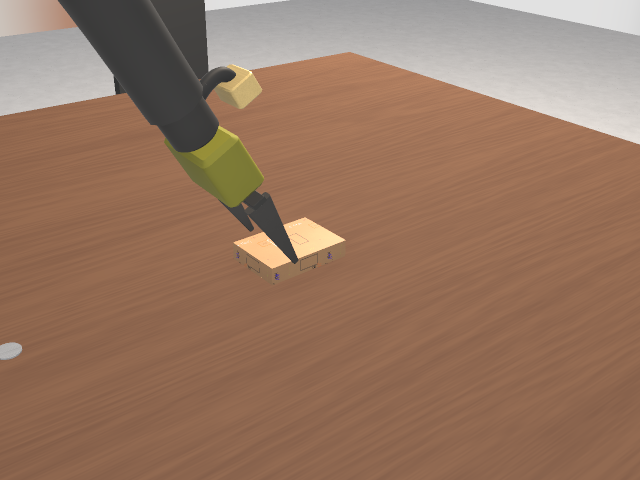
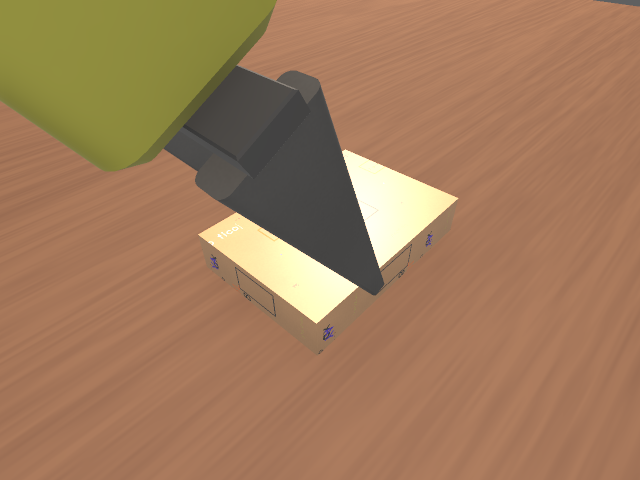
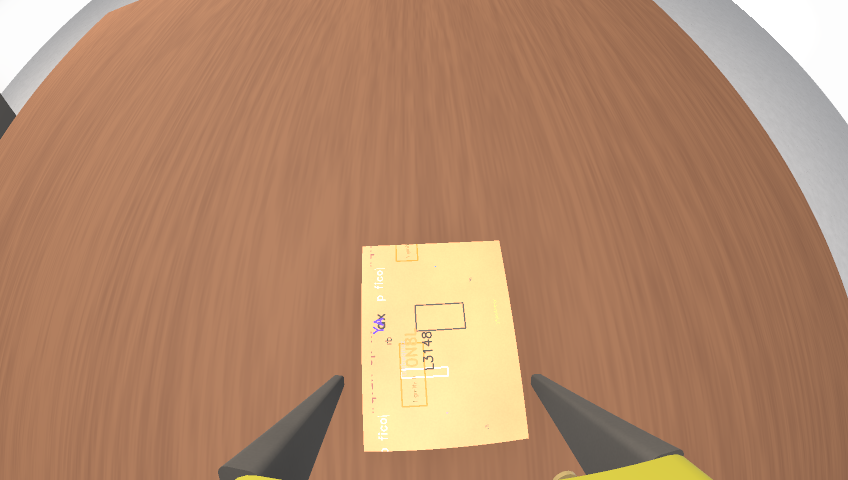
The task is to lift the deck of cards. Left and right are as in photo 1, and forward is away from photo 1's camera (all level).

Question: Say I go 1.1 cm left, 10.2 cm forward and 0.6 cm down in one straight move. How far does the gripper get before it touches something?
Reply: About 0.6 cm
